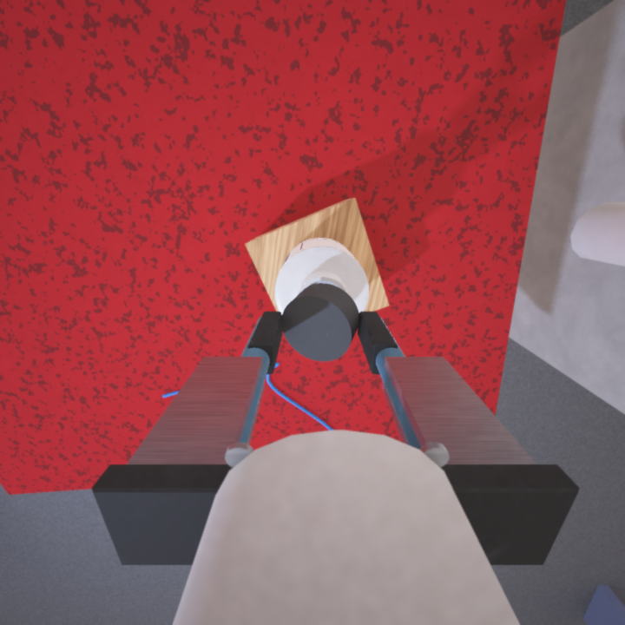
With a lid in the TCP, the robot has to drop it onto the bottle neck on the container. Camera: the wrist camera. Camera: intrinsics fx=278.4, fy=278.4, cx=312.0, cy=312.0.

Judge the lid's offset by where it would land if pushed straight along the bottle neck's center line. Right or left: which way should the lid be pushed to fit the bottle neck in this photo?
It should be pushed to the left.
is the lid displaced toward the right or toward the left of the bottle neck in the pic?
toward the right
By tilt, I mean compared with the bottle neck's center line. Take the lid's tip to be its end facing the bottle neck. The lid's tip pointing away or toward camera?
toward
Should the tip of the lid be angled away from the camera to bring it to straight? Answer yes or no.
yes
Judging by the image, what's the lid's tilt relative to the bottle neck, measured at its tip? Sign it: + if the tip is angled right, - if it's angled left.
22°
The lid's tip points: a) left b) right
b
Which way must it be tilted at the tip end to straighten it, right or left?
left
